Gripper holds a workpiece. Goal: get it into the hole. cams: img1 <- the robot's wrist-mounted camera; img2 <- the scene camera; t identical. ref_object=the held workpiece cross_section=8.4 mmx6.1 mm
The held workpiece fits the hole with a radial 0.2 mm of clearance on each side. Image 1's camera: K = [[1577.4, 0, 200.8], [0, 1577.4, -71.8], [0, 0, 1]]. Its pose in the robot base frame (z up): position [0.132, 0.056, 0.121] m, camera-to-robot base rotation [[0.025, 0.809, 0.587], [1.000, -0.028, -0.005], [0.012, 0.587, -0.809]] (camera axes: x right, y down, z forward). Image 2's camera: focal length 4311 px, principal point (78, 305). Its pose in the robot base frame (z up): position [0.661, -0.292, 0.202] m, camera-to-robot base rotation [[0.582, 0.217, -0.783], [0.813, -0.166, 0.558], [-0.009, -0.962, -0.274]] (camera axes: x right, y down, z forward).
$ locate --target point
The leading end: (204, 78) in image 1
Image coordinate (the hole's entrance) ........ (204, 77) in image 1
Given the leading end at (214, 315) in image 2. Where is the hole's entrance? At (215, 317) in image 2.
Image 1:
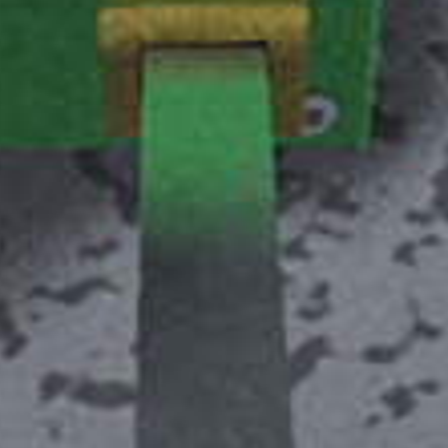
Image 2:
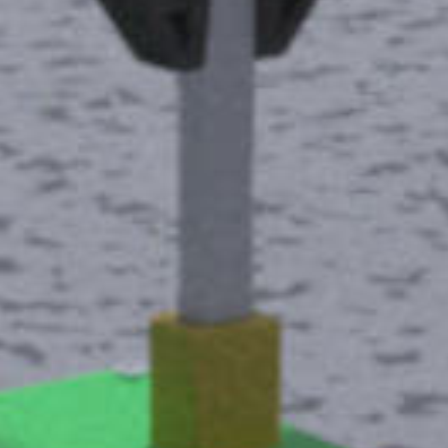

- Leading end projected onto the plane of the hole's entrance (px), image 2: (214, 316)
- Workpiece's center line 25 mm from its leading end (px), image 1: (211, 368)
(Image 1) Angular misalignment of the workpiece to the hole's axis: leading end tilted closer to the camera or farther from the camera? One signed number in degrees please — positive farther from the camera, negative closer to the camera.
-0.4
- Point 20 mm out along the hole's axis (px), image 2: (214, 176)
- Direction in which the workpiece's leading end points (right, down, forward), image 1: [-0.02, -0.59, 0.81]
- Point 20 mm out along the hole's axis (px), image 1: (208, 298)
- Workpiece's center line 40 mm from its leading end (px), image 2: (216, 32)
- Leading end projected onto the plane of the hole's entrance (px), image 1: (204, 77)
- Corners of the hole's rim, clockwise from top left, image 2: (175, 316), (227, 306), (254, 317), (202, 327)
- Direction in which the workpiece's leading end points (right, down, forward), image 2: [0.00, 0.96, 0.28]
